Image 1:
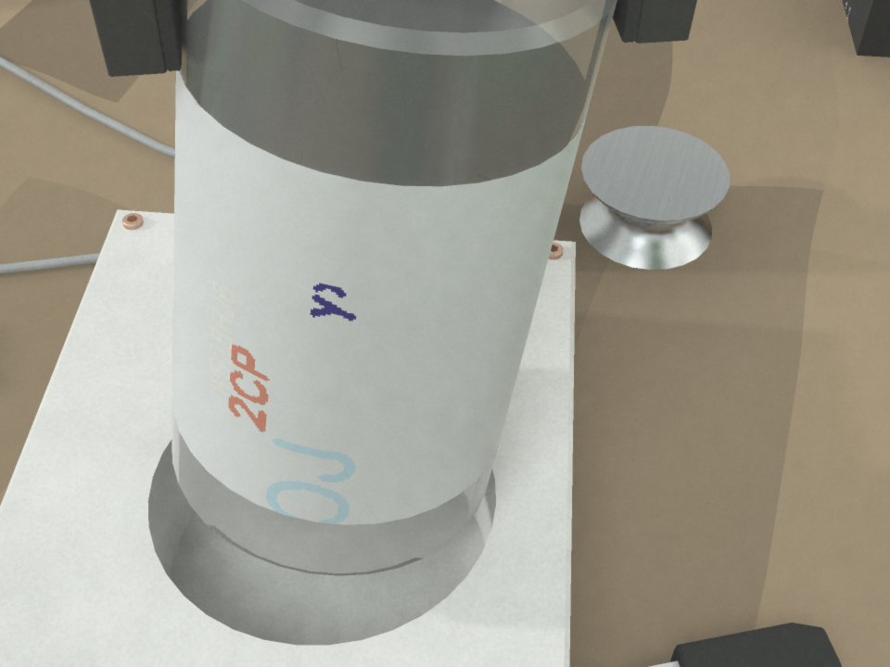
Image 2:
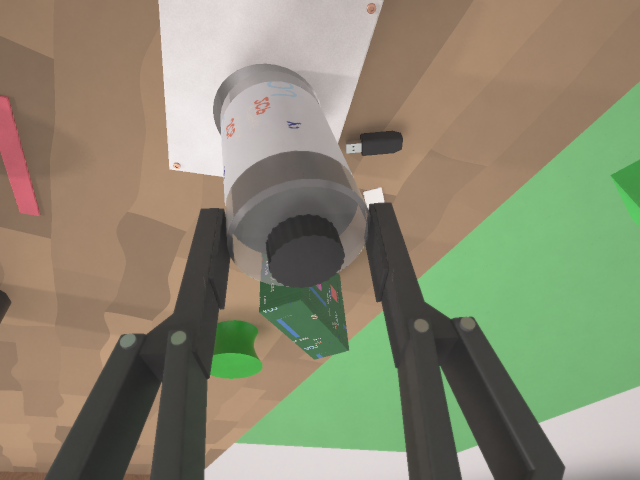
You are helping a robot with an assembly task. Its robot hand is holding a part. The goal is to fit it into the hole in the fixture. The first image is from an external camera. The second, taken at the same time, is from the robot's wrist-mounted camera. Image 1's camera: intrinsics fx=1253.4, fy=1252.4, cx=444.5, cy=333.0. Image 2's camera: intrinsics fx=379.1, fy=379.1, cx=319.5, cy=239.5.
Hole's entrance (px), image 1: (323, 490)
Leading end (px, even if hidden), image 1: (332, 453)
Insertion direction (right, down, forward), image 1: [-0.02, 0.68, 0.73]
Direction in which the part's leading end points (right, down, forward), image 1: [-0.15, 0.74, 0.66]
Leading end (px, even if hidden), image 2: (271, 120)
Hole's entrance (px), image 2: (268, 118)
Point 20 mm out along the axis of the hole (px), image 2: (267, 135)
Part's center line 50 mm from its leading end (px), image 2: (282, 165)
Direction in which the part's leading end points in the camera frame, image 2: [-0.21, -0.69, 0.69]
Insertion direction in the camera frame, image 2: [-0.07, -0.75, 0.66]
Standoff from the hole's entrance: 8.0 mm
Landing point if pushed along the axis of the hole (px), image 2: (271, 114)
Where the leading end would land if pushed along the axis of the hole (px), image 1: (334, 478)
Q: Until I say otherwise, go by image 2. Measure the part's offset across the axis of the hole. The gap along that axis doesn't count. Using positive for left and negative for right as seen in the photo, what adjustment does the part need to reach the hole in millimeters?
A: +2.1 mm
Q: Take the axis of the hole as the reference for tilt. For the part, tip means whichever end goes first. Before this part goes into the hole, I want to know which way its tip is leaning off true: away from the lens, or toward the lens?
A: Away from the lens
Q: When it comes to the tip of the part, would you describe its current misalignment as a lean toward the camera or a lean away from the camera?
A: Away
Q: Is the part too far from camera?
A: No
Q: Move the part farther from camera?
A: Yes
